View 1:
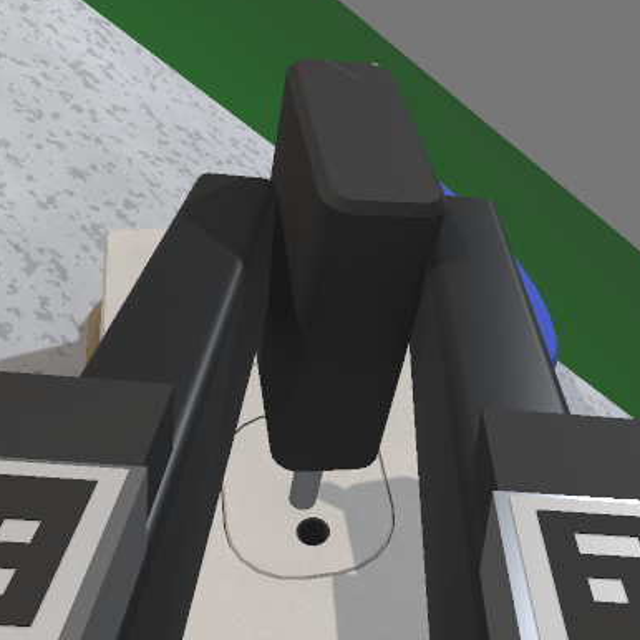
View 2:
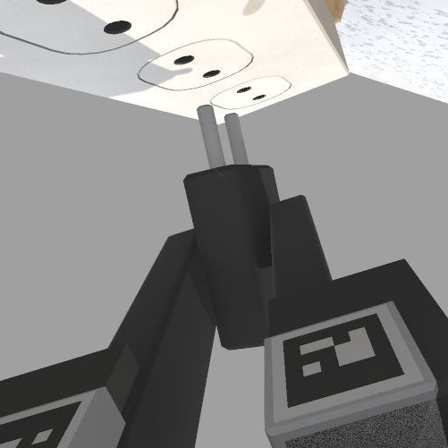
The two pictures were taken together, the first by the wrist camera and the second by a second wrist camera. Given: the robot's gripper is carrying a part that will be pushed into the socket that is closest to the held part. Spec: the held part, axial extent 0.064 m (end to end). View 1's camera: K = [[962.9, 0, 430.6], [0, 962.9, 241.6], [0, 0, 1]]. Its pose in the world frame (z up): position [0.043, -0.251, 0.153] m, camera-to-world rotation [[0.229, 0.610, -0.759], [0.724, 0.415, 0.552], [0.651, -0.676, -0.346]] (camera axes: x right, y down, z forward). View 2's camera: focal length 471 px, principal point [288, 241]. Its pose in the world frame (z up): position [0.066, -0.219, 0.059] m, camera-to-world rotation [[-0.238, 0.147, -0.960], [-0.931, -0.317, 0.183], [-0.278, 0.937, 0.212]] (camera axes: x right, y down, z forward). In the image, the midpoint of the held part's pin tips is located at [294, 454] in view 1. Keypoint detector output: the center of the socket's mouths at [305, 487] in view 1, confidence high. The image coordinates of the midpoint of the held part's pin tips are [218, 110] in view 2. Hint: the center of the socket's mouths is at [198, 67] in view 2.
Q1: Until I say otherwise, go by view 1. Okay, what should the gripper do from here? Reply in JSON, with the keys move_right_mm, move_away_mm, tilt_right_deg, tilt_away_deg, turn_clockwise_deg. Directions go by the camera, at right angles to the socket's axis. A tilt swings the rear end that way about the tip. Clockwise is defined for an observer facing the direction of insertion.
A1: {"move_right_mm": 2.4, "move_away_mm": 4.9, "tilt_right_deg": -6, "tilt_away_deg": -1, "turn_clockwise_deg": 1}
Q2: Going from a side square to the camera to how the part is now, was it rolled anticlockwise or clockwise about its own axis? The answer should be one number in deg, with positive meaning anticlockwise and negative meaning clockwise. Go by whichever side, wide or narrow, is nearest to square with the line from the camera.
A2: 17
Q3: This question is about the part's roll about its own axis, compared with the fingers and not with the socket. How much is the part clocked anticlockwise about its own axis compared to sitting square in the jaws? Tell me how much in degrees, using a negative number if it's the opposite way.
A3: 13
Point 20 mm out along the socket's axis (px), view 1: [311, 411]
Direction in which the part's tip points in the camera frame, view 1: [-0.22, 0.79, 0.57]
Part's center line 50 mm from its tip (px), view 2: [255, 280]
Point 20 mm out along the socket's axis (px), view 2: [219, 133]
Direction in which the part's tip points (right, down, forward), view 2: [-0.21, -0.97, -0.10]
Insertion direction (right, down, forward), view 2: [-0.30, -0.95, -0.07]
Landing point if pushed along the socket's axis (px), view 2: [202, 60]
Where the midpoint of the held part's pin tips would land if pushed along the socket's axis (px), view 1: [290, 509]
